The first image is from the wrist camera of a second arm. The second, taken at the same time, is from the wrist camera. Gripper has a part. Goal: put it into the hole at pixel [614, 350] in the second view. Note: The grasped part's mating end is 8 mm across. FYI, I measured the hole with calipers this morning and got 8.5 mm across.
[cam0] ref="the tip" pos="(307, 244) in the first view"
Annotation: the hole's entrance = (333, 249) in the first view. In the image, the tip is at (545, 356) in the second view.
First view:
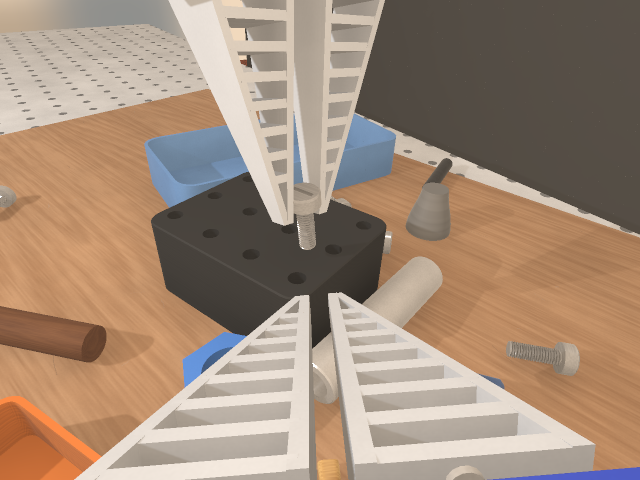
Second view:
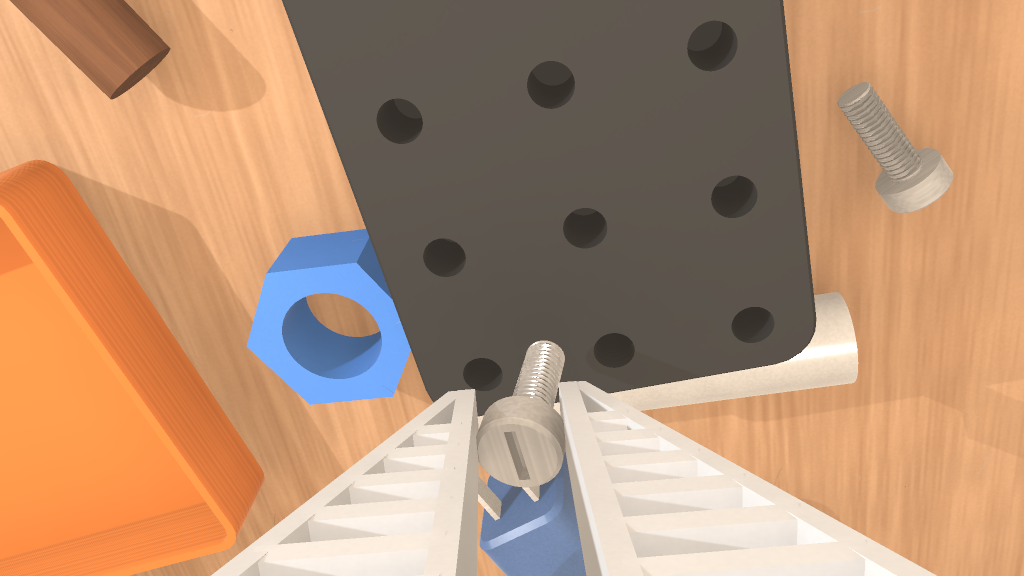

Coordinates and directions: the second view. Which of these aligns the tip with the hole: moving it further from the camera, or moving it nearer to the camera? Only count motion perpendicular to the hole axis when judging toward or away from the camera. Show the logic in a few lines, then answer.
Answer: The second view: tip at (545, 356), hole at (614, 350)
The first view: tip at (307, 244), hole at (333, 249)
Let g be the gap along the axis, d the offset away from the second view's camera, and s the offset to the right in the second view
s ≈ -13.8 mm
In the second view it looks 0.0 mm out along the axis: 0.54 g + 0.84 d + 0.06 s = 0.0
In the first view it looks 1.4 mm out along the axis: 0.81 g - 0.41 d + 0.42 s = 1.4
Solving: g = 7.1 mm, d = -3.6 mm
Final answer: further

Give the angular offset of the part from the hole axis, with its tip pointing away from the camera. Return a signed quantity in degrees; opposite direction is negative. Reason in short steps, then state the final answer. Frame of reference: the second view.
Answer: If it were straight, the part would be seen about 33° from end-on
It's seen about 35° from end-on
Its rear end leans 35 - 33 = 2° further from the camera, so its tip points nearer to the camera
Final answer: -2

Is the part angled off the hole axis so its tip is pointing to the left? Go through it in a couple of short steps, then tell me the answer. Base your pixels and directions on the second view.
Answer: Tip at (545, 356)
30 mm back along its center line: (517, 456)
If it were straight, that would be at (541, 453)
The difference has a component of 24.0 px to the left
At about 5.98 px/mm, that's 24.0 / 5.98 = 4.0 mm
Its rear end leans asin(4.0 / 30) = 8° that way, so its tip points to the right
Final answer: no
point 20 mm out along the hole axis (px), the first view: (335, 214)
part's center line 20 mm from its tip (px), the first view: (304, 210)
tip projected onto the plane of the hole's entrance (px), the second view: (546, 337)
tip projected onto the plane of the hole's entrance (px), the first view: (307, 256)

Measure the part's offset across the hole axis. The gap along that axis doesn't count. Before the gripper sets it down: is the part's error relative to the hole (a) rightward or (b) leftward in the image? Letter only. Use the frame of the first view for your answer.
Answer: b

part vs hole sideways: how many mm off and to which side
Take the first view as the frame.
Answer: 12.4 mm, left
